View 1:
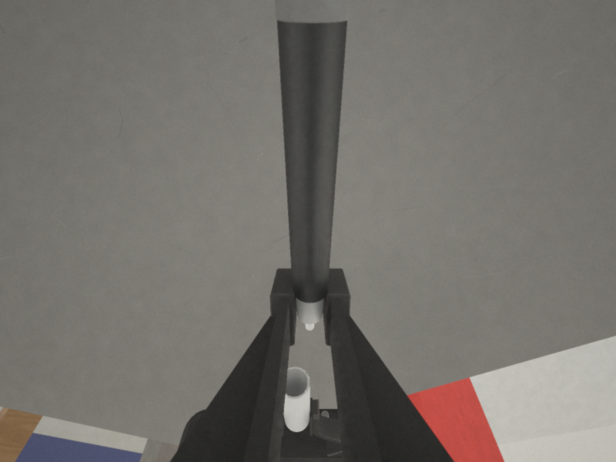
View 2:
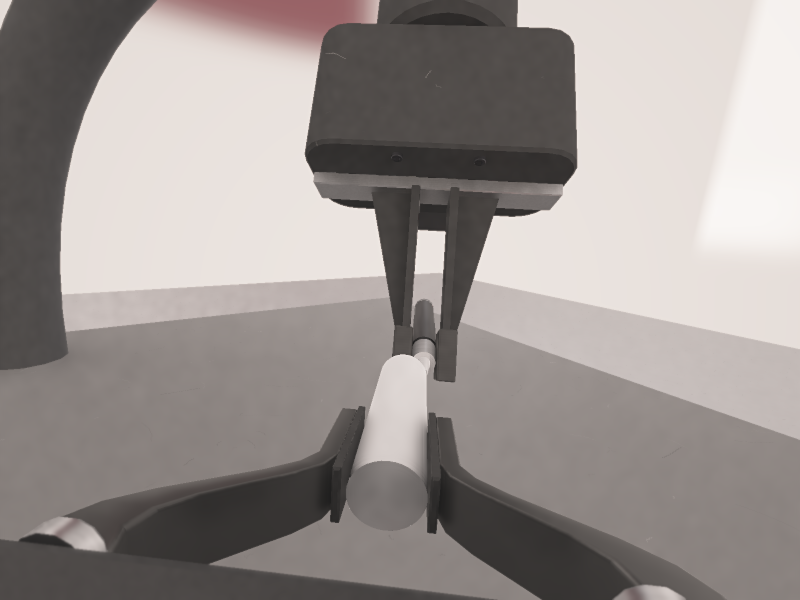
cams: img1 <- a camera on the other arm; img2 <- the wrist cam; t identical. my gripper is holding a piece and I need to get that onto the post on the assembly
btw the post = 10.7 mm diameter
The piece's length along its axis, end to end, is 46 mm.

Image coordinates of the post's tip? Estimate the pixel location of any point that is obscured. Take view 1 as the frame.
x=309, y=326
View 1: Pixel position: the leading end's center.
x=294, y=382
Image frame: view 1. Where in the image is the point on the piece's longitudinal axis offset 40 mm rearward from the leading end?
x=296, y=413
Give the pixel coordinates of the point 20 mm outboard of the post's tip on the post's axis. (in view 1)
x=309, y=350
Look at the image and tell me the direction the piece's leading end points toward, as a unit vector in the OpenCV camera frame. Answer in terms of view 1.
[0.00, -0.76, -0.65]
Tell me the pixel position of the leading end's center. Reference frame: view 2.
x=403, y=375
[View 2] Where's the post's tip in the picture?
x=423, y=373
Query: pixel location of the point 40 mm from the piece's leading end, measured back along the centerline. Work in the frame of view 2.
x=389, y=471
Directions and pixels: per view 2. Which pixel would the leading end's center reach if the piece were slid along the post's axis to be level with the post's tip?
x=407, y=344
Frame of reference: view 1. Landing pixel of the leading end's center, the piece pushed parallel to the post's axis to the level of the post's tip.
x=292, y=353
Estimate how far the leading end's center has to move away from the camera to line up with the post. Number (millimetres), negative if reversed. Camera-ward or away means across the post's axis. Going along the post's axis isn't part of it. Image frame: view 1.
10.5
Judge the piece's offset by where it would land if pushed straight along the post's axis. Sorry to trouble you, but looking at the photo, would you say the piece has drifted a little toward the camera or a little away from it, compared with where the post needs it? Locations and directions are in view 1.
toward
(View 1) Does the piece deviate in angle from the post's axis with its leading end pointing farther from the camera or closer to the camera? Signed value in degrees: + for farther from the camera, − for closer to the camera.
0.0
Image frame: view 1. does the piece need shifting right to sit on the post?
yes
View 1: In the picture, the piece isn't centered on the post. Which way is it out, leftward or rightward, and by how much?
Leftward, 7.1 mm
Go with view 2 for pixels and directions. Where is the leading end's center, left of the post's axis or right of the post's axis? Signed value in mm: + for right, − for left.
-6.6
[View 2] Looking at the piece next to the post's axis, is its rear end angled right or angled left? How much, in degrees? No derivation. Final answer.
0.0°
